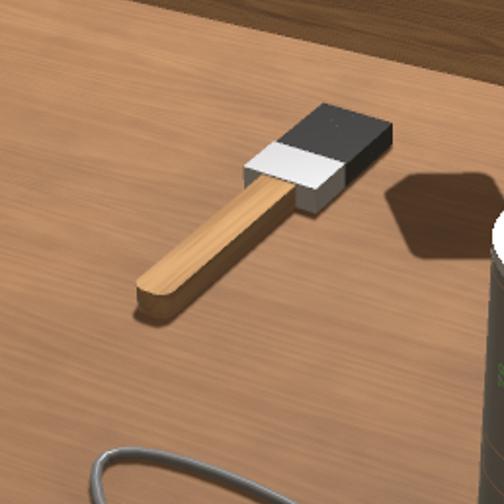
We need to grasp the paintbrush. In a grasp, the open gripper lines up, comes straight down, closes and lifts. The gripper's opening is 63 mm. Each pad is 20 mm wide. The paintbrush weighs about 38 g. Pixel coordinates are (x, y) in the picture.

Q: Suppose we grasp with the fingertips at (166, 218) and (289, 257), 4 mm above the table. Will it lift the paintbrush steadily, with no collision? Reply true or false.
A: true
